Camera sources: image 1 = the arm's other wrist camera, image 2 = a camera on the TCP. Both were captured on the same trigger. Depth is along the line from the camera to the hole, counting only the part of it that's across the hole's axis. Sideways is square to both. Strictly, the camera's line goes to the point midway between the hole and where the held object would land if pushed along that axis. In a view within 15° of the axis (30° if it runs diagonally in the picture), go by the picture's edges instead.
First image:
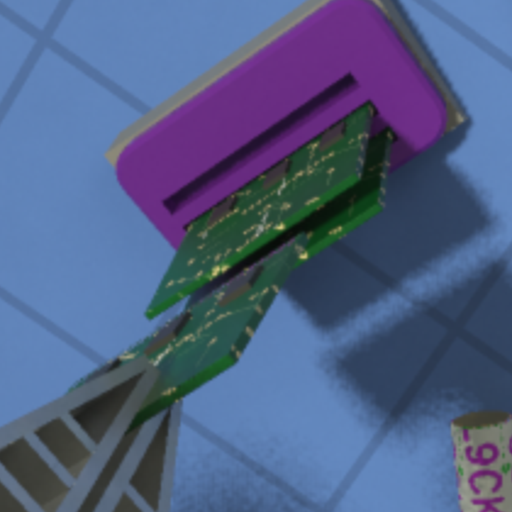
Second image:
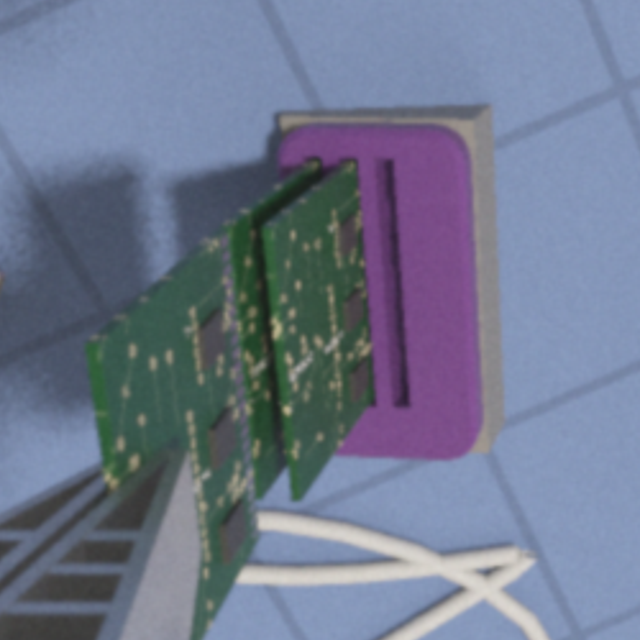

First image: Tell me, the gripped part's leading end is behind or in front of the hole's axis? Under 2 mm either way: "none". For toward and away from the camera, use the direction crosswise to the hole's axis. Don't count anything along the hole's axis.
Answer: behind
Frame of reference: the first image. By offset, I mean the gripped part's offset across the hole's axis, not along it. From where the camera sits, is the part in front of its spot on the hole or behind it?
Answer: behind
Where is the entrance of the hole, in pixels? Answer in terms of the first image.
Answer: (259, 144)
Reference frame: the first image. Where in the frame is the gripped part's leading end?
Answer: (190, 312)
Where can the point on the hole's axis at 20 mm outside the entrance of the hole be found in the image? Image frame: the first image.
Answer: (246, 174)
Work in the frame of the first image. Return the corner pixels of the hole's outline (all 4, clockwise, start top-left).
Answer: (160, 202), (350, 71), (360, 86), (172, 215)
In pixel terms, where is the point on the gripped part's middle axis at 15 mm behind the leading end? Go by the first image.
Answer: (164, 346)
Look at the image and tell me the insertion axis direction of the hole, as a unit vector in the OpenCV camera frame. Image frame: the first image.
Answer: [-0.07, -0.43, 0.90]
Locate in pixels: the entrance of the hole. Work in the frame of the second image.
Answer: (393, 287)
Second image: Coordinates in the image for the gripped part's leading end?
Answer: (239, 389)
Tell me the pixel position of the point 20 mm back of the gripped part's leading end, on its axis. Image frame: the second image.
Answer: (200, 441)
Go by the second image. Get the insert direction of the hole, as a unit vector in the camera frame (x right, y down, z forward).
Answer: [0.09, -0.39, 0.92]
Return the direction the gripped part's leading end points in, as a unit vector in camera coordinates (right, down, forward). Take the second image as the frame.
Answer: [0.00, -0.37, 0.93]
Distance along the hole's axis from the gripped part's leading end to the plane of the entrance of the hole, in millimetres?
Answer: 70.0 mm
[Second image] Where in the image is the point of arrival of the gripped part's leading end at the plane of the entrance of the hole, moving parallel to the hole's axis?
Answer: (367, 254)
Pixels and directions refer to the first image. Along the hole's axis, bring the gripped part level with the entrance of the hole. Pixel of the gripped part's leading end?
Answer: (249, 178)
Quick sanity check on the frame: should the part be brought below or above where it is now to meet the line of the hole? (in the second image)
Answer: Below
